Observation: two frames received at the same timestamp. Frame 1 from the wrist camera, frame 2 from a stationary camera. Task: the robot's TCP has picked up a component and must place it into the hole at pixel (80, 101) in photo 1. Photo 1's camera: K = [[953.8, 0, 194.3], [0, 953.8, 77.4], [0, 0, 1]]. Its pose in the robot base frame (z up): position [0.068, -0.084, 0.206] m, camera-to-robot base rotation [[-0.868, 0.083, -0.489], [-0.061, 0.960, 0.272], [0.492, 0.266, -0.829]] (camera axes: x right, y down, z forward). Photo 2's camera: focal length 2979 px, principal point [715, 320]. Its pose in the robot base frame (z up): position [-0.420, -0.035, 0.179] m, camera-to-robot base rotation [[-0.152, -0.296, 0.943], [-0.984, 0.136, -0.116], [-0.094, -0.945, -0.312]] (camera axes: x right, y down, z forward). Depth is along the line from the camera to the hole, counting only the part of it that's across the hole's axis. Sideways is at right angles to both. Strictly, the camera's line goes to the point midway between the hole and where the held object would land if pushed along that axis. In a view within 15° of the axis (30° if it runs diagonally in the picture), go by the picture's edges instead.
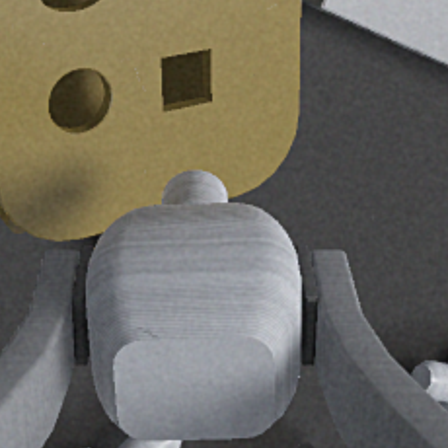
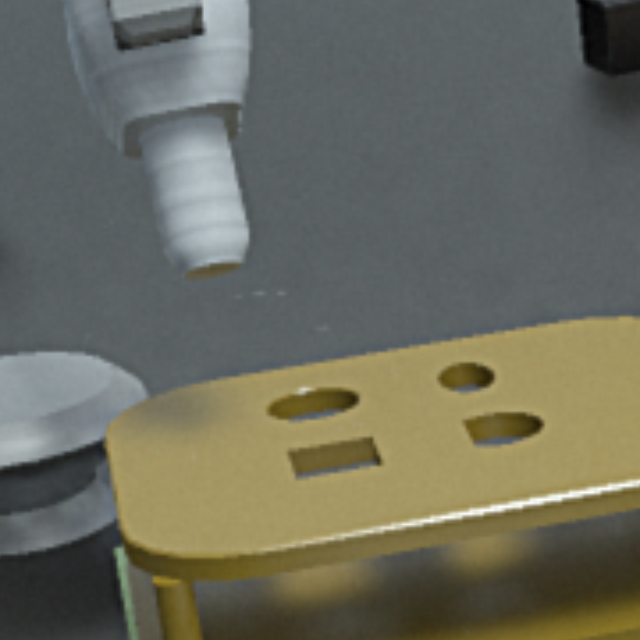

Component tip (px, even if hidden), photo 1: [194, 189]
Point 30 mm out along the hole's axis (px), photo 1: [148, 151]
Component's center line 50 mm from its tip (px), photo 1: [194, 359]
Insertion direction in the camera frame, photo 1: [-0.49, -0.27, 0.83]
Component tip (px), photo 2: [213, 270]
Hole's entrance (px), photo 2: [313, 403]
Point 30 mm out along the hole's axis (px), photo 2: [284, 206]
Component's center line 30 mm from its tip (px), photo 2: [167, 67]
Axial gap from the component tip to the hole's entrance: 25.7 mm
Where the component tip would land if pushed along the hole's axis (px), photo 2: [239, 442]
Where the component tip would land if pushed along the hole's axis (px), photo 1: [134, 145]
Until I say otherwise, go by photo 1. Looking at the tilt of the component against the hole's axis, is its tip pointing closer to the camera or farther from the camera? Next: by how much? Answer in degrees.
Farther, 20°
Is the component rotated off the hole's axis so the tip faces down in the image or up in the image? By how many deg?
Up, 22°
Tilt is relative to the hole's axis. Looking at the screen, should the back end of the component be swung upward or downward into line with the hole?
upward
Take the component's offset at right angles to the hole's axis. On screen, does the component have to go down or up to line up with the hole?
Up
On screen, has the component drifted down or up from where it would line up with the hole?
Down
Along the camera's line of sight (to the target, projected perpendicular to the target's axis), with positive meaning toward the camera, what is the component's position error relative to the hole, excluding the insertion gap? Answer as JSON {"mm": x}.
{"mm": -16.5}
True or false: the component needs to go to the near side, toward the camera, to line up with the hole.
True
